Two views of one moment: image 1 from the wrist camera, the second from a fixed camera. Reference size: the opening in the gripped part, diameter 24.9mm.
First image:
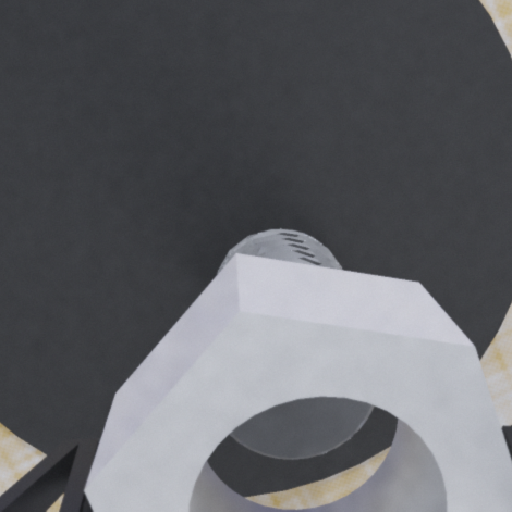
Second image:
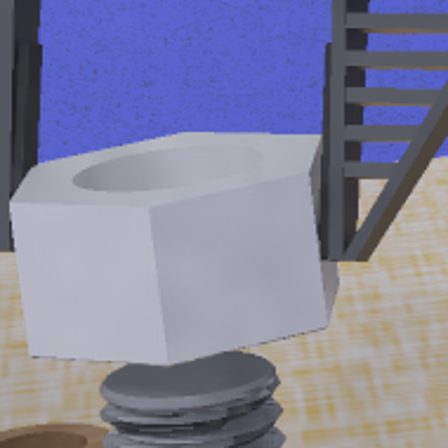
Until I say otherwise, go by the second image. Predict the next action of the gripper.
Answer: Shift the gripped part 0.7 mm left and 1.5 mm toward the camera. Then slide it straight on.
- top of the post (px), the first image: [294, 381]
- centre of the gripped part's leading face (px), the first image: [298, 416]
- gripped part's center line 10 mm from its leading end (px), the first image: [307, 460]
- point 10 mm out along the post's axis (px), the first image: [300, 417]
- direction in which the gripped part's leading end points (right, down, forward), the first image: [-0.08, -0.17, 0.98]
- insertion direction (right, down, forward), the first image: [-0.06, -0.17, 0.98]
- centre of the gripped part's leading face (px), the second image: [187, 321]
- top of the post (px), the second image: [187, 373]
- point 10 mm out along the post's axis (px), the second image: [179, 298]
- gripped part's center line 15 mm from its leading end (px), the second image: [173, 208]
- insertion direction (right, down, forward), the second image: [0.10, 0.99, 0.13]
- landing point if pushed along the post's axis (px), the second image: [192, 370]
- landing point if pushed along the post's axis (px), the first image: [294, 393]
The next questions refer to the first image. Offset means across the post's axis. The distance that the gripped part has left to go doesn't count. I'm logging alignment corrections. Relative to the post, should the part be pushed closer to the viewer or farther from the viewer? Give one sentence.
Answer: It should be pushed closer to the viewer.
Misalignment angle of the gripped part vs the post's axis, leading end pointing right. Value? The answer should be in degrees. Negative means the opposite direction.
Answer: -1
